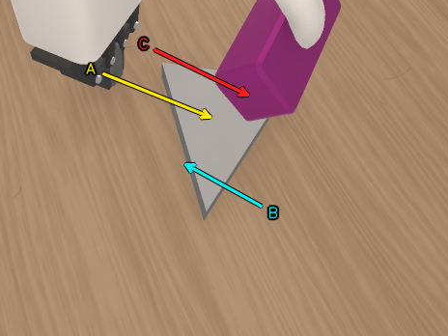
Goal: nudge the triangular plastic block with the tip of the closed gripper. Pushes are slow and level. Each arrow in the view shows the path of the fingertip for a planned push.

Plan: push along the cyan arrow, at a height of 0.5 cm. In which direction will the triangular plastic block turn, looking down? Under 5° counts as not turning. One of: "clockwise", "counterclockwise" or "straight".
clockwise
